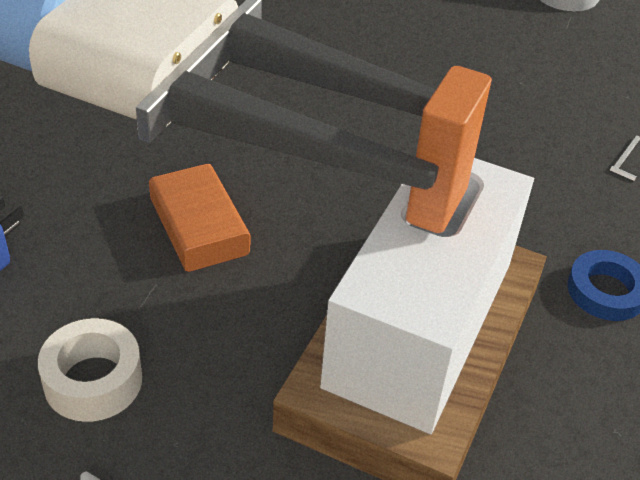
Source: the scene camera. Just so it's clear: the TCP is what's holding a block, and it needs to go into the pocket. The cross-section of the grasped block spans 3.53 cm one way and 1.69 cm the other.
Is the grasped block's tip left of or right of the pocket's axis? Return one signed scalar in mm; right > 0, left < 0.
-2.2
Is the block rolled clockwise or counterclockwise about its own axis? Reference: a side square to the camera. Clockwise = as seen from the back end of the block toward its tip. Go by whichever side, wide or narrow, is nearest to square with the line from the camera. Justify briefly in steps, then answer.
Across its tip, its midline runs from (419, 196) to (454, 209)
Square to the camera, that would run from (418, 199) to (455, 206)
So it's rolled about 13° clockwise
So: Clockwise
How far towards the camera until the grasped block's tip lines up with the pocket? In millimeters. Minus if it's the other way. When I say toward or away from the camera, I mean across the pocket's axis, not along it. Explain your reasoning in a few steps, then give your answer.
Tip at (437, 203), pocket at (443, 198)
Gap along the axis ≈ 3.5 mm
Pushed straight in, it lands at (435, 209)
Its miss has a component of 11.4 px closer to the camera
Scale that way ≈ 1.57 px/mm
Offset = 11.4 / 1.57 = 7.3 mm
So: -7.3
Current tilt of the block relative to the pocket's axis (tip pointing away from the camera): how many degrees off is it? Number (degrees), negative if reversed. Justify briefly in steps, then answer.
If it were straight, the block would be seen about 48° from end-on
It's seen about 48° from end-on
Its back end leans 48 - 48 = 0°
So: 0
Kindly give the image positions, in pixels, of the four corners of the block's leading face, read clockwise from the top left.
(433, 173), (468, 185), (440, 234), (404, 221)
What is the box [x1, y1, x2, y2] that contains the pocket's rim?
[400, 162, 484, 238]
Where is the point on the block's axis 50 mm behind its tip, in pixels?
(455, 108)
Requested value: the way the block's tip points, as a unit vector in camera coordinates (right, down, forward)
[-0.06, 0.70, 0.71]
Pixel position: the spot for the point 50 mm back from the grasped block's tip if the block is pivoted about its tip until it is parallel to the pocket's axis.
(455, 108)
